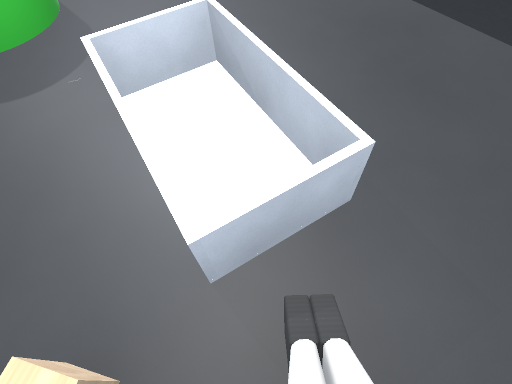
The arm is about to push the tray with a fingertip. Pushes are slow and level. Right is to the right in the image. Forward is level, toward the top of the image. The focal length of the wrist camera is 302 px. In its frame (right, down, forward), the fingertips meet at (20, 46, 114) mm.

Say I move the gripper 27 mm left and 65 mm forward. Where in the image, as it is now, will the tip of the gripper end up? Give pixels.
(240, 175)

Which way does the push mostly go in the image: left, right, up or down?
up

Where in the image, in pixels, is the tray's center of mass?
(211, 123)

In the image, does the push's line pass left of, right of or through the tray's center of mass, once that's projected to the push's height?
Through it

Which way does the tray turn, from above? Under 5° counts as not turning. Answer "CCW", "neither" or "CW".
neither
